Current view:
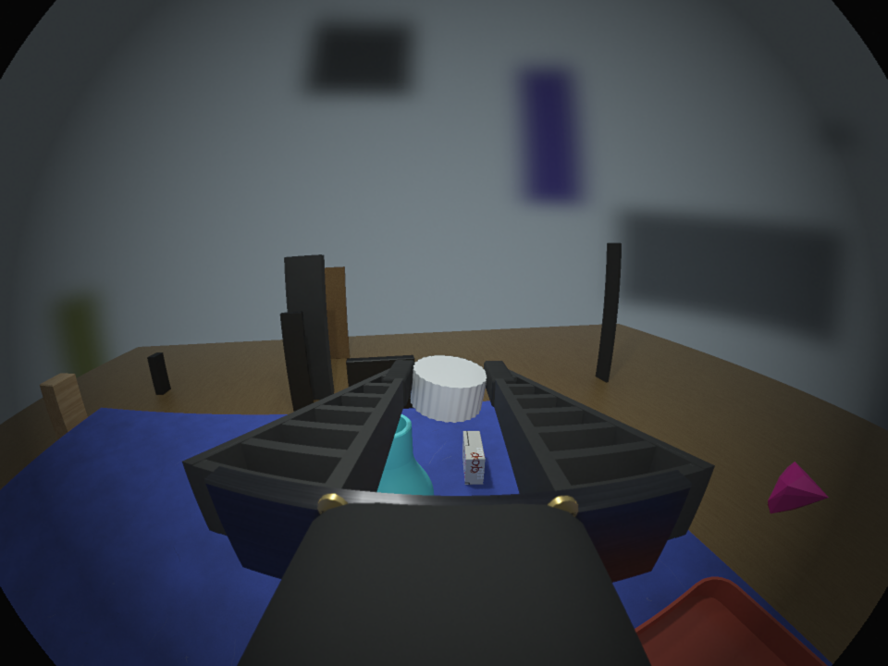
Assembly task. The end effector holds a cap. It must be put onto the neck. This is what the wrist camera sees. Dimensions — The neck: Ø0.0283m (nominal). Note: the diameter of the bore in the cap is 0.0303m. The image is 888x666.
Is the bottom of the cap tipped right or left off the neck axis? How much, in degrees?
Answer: Left, 6.6 deg
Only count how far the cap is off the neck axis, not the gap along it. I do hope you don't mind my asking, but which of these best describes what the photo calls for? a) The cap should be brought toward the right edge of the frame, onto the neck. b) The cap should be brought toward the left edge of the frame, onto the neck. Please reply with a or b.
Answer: b
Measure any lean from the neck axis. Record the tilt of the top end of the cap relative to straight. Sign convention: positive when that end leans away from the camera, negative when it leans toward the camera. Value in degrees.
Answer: -5.4°
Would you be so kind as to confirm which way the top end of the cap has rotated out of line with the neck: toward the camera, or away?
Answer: Toward
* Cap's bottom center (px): (445, 402)
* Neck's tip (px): (383, 424)
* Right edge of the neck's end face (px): (410, 423)
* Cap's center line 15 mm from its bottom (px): (450, 375)
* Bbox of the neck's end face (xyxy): [357, 411, 410, 438]
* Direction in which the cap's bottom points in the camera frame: [-0.13, 0.94, 0.31]
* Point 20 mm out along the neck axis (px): (380, 388)
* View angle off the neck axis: 60.5 deg
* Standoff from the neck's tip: 12.4 mm
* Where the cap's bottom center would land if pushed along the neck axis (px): (445, 424)
